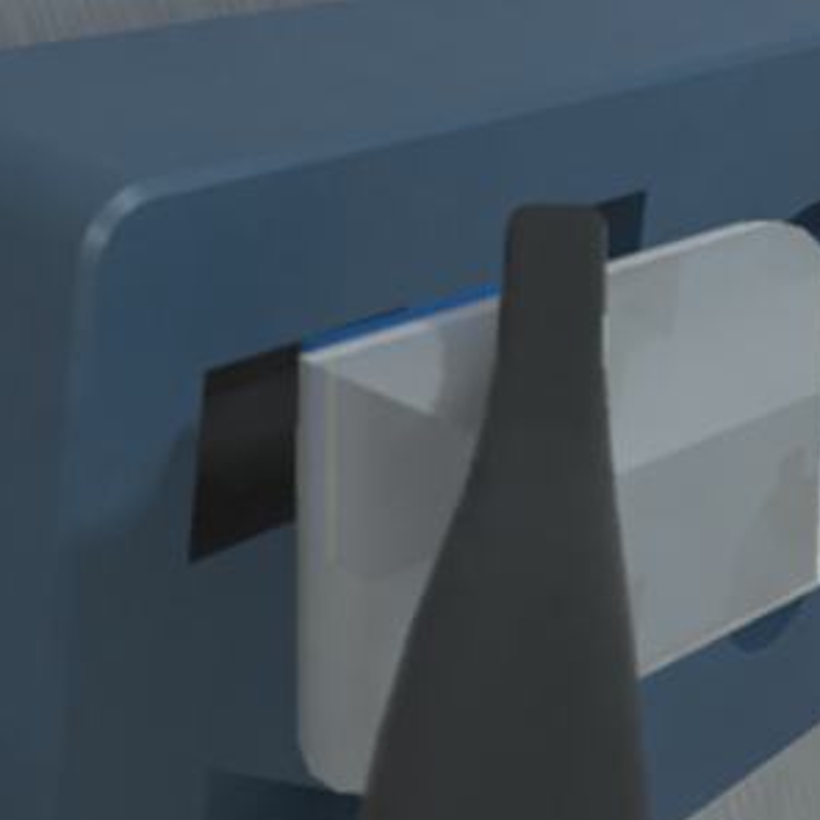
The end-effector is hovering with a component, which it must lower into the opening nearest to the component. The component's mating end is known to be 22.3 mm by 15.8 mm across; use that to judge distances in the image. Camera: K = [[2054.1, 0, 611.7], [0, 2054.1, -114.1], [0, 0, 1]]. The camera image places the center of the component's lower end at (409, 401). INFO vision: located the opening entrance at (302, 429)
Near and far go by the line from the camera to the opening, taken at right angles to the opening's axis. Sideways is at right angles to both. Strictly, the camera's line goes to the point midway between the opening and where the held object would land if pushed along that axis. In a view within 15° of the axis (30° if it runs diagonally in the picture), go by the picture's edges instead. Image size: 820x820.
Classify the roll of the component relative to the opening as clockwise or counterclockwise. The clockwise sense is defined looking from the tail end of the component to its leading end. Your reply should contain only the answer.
counterclockwise
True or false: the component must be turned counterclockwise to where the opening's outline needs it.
False
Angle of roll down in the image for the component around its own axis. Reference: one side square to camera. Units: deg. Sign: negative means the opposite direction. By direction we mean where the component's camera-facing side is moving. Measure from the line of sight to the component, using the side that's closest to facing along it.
32.1
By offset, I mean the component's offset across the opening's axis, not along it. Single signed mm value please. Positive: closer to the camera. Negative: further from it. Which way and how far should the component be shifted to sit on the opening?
-3
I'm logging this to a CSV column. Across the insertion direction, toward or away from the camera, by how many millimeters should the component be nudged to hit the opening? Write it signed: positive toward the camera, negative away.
-3
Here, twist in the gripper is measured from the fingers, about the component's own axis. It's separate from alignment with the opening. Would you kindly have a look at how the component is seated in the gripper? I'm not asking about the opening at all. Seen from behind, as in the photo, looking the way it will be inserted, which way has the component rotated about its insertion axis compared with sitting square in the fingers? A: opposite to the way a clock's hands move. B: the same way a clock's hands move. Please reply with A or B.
B
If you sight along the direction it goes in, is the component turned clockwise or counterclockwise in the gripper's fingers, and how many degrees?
Clockwise, 11.4 degrees
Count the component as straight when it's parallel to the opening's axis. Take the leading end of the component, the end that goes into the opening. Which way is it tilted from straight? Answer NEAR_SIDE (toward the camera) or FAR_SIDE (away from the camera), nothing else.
FAR_SIDE
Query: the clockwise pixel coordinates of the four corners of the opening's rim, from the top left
(204, 370), (406, 305), (388, 481), (187, 565)
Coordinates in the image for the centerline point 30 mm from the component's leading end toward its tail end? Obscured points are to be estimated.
(695, 528)
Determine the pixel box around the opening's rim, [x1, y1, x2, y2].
[187, 305, 406, 565]
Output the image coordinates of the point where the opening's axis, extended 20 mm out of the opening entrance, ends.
(485, 520)
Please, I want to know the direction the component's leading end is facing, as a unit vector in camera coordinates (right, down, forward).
[-0.71, -0.12, 0.69]
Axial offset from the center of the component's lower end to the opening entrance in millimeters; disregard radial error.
11 mm
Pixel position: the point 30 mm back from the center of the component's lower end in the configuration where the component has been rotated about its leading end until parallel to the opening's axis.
(724, 546)
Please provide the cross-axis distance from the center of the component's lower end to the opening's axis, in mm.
6 mm
